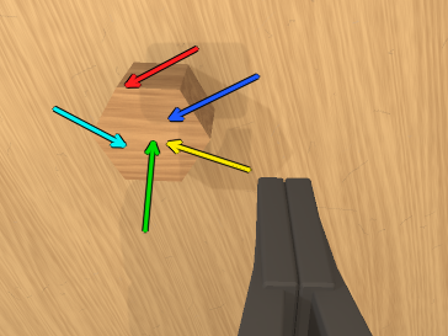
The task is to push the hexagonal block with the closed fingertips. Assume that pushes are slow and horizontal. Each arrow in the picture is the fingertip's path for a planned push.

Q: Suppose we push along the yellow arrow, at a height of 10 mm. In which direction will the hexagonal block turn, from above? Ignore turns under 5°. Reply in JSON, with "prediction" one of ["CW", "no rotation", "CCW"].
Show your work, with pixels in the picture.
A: The push goes from (248, 169) to (169, 143).
In the picture, it goes mostly left.
The center of mass is at (157, 120). Projected to the push's height, it's at (159, 114).
The push's line passes below the center of mass.
Pushing left, below the center of mass, turns it clockwise.
Answer: {"prediction": "CW"}
